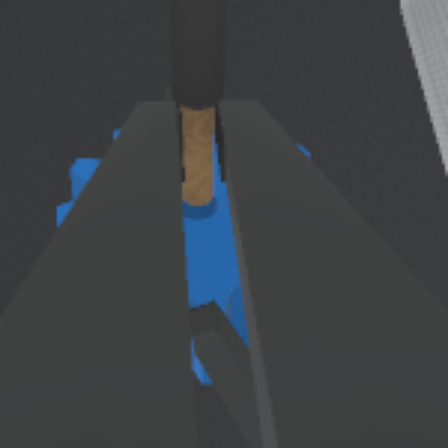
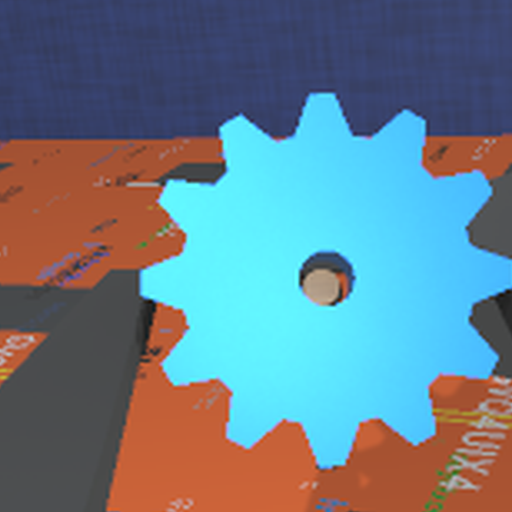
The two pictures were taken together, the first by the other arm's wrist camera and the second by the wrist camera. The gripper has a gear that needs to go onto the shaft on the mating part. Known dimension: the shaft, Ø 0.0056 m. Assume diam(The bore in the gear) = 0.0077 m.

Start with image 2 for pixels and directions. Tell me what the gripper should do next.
It's lined up and straight, so guide it straight on.
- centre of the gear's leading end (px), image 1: (196, 204)
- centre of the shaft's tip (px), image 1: (197, 194)
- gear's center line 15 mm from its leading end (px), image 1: (196, 259)
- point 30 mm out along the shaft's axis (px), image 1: (197, 301)
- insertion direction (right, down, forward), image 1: [-0.05, -0.75, -0.66]
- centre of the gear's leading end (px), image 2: (322, 285)
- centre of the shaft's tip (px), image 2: (321, 287)
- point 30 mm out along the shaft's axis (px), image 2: (328, 276)
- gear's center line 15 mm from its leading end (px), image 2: (325, 280)
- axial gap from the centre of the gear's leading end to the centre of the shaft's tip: 2.3 mm
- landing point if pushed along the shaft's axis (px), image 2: (322, 286)
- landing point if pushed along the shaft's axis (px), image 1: (196, 195)

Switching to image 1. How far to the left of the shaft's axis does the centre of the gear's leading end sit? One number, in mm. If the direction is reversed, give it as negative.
0.1
